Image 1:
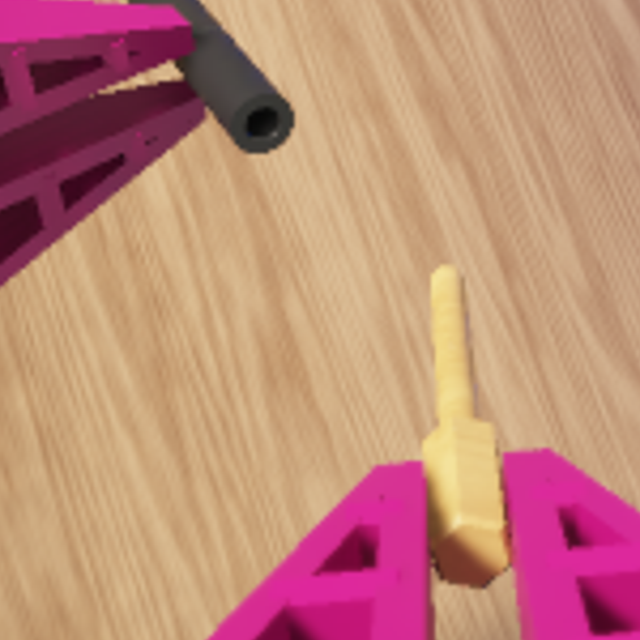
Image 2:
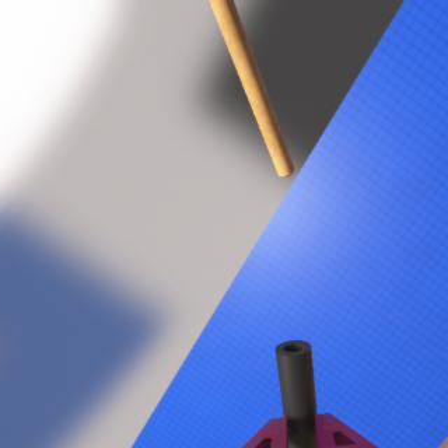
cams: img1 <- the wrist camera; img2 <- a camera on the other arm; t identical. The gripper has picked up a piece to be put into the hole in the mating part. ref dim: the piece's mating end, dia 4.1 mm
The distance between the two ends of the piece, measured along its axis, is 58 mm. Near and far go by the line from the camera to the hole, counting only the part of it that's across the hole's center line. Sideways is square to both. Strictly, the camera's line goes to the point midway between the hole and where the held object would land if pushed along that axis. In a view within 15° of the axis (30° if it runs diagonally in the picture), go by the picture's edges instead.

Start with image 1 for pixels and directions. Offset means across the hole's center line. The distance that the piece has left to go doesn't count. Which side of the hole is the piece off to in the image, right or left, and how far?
Right, 5 mm
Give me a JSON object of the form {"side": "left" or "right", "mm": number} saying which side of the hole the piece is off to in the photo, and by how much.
{"side": "right", "mm": 5}
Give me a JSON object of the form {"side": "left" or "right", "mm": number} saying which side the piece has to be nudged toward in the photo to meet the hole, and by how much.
{"side": "left", "mm": 5}
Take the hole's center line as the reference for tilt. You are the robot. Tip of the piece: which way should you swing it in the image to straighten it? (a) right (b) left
b
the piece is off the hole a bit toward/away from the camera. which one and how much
away, 6 mm
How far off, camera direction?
6 mm too far from the camera.
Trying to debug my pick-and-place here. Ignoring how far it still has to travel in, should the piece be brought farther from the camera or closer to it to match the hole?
Closer
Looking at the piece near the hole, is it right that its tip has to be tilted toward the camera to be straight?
Yes
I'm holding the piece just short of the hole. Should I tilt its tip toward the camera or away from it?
Toward the camera.
